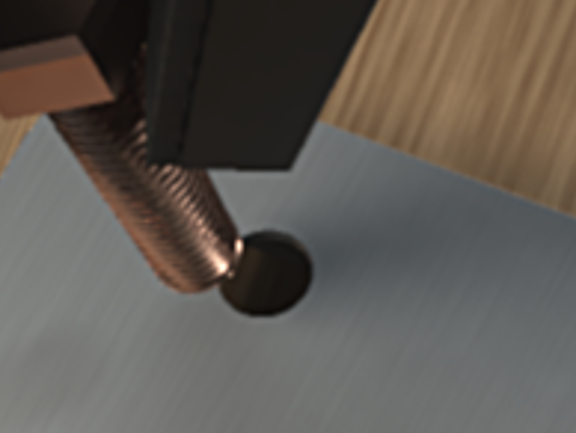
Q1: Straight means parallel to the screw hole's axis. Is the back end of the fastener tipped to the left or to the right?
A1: left

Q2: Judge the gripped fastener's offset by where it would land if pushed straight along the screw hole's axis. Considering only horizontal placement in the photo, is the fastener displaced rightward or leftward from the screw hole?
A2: It's displaced leftward.

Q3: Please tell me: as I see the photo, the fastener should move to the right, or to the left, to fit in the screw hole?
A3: To the right
